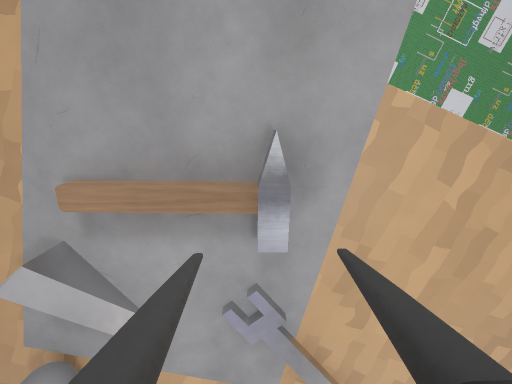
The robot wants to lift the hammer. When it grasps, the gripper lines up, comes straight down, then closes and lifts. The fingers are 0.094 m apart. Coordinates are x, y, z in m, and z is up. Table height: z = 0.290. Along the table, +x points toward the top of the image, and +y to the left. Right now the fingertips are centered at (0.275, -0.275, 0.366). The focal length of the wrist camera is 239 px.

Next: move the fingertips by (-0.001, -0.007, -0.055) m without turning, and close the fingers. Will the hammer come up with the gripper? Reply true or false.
true

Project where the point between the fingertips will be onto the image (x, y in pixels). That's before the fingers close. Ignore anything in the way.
(273, 223)

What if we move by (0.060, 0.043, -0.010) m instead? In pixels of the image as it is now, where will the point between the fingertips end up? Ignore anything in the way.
(206, 166)

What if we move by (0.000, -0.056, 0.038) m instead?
(376, 288)
